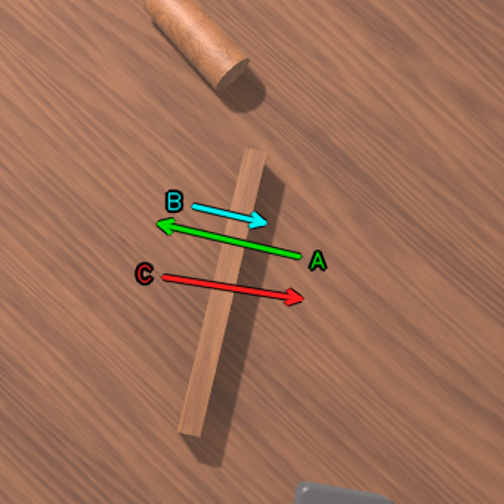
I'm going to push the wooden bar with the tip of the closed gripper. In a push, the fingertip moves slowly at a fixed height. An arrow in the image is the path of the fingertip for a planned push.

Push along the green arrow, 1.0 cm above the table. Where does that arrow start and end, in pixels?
From (298, 256) to (159, 223)

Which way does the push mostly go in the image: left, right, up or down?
left

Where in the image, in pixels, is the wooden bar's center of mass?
(222, 291)

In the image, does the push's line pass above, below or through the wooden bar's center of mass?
Above it

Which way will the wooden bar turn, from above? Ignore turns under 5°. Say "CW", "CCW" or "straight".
CCW
